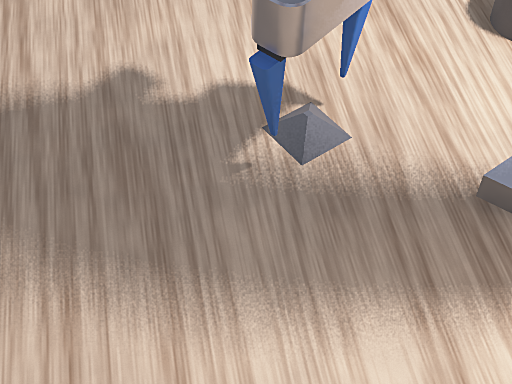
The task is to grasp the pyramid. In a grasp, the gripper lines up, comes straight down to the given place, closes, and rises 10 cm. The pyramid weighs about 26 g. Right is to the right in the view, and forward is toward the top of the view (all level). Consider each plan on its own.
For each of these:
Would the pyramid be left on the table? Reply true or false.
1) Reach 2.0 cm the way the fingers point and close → true
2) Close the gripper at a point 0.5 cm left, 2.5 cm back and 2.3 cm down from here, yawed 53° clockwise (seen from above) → true
